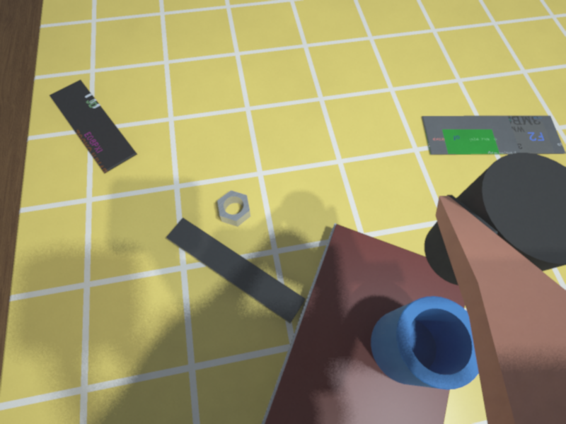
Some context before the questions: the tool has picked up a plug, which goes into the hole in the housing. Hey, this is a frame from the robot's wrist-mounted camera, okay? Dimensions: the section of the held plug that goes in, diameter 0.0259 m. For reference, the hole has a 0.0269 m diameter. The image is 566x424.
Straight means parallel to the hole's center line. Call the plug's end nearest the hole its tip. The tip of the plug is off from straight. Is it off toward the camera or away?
toward
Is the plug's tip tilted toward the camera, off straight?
Yes.
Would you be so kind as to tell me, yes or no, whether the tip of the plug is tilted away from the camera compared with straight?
No
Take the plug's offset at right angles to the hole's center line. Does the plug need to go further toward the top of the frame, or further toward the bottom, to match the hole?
Further toward the bottom
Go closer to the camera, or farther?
Farther.
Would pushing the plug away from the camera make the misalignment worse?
No
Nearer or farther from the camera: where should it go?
farther
